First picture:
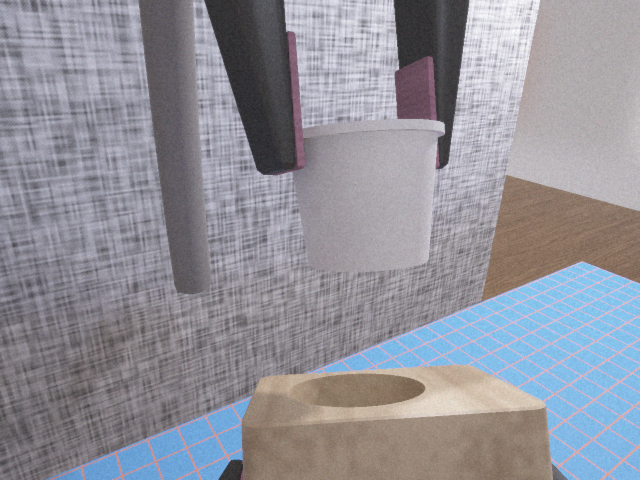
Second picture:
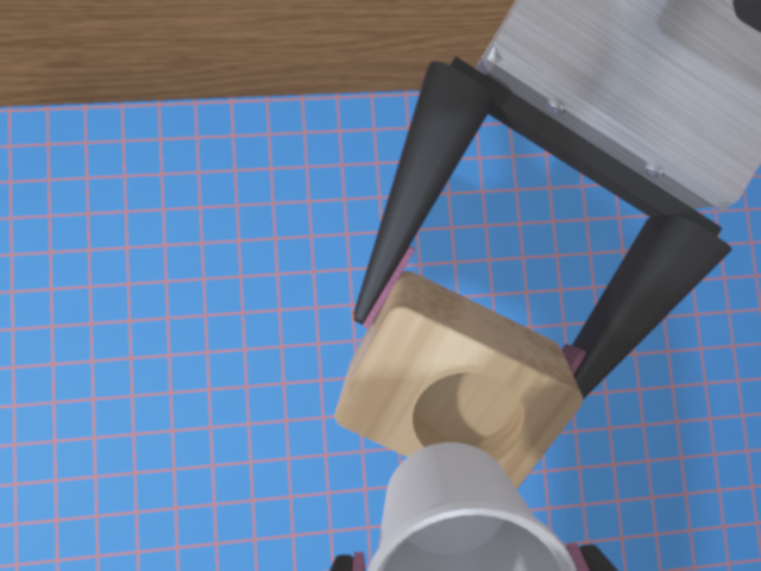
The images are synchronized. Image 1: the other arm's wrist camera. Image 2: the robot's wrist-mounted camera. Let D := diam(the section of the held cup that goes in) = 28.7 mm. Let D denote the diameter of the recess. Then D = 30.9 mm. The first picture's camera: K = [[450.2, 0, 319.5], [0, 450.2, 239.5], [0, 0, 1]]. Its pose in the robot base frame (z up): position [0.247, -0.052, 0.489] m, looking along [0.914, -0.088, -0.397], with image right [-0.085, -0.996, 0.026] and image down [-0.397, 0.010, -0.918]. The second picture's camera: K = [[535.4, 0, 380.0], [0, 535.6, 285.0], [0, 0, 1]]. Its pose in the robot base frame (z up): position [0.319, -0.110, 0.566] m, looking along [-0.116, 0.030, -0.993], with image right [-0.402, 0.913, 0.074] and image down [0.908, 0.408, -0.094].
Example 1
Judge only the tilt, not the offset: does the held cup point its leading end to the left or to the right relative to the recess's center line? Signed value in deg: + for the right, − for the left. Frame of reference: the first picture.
-0.2
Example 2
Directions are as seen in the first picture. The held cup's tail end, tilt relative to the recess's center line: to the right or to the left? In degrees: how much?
0.2° right
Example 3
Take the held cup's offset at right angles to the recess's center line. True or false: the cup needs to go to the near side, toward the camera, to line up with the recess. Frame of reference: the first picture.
True
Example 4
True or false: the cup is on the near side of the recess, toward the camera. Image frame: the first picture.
False
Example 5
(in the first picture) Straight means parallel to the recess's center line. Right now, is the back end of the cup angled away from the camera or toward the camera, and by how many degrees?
Toward the camera, 11.4 degrees
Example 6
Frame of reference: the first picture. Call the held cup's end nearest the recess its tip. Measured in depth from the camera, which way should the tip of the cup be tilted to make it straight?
Toward the camera
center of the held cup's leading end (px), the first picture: (367, 260)
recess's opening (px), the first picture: (356, 387)
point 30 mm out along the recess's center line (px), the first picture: (349, 256)
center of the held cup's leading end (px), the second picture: (448, 500)
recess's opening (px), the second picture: (468, 421)
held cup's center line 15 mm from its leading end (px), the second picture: (458, 545)
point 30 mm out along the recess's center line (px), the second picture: (475, 501)
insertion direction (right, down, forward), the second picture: [0.10, -0.37, 0.93]
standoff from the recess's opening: 29.0 mm
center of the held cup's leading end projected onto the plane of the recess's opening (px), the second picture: (446, 423)
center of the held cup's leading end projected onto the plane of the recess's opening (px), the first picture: (375, 383)
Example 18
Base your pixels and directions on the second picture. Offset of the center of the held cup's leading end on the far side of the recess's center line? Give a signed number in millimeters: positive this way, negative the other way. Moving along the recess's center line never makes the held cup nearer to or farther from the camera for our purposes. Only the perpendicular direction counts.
0.5
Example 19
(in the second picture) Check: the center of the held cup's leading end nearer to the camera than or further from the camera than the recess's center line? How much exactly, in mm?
0.5 mm further
